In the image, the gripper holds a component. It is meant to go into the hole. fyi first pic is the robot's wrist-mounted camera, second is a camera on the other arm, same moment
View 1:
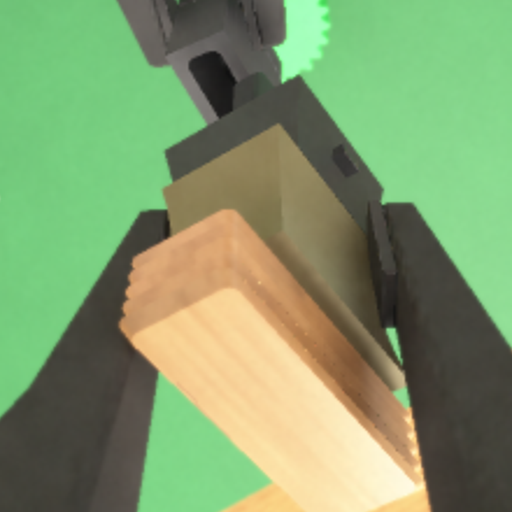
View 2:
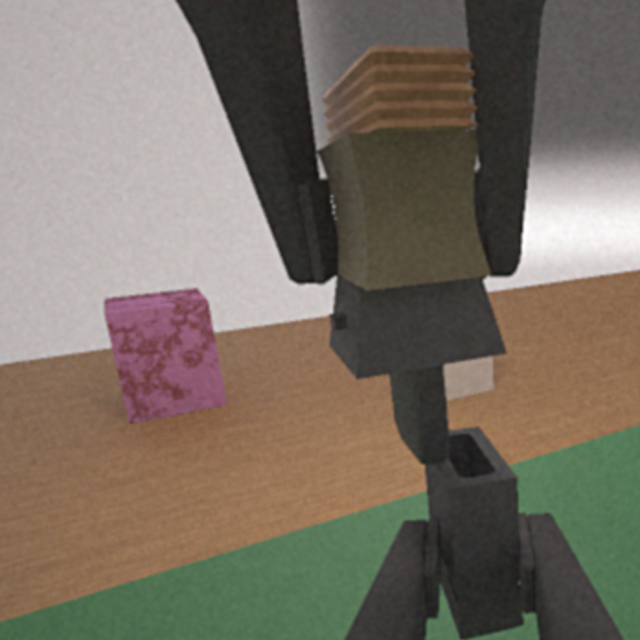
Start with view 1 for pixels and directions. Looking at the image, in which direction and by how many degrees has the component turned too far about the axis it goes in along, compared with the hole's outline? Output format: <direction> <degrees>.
counterclockwise 7
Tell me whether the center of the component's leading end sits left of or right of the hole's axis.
Right
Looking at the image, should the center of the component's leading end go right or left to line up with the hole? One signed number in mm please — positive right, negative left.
-9.5
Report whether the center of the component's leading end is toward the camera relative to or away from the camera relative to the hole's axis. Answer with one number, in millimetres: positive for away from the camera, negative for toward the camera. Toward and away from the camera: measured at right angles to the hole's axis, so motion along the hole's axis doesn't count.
1.6
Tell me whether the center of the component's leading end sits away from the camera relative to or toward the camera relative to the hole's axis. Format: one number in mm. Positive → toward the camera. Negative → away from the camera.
-1.6
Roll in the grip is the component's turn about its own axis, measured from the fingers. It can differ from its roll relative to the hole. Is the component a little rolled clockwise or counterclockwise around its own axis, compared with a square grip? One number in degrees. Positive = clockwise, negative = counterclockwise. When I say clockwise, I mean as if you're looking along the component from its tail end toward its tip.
-31
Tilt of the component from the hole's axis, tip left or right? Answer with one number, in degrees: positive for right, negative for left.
0
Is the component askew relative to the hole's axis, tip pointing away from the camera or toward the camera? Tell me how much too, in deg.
0°
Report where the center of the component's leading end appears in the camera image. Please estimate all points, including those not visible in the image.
[273, 107]
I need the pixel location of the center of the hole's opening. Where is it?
[226, 98]
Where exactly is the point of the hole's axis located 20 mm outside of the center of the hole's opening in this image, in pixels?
[221, 158]
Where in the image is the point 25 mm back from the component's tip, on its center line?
[276, 185]
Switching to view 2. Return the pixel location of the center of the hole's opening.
[465, 453]
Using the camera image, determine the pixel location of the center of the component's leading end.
[422, 447]
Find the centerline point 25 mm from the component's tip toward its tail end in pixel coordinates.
[410, 328]
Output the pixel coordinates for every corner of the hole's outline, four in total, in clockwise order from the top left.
[436, 437], [469, 432], [498, 473], [460, 479]
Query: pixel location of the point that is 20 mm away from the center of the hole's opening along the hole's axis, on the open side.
[458, 356]
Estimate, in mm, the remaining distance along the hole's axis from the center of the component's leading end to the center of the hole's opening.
0.2 mm
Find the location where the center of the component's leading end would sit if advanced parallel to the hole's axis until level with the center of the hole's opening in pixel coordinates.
[422, 448]
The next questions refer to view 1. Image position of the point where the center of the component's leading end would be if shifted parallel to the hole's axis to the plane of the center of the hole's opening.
[273, 106]
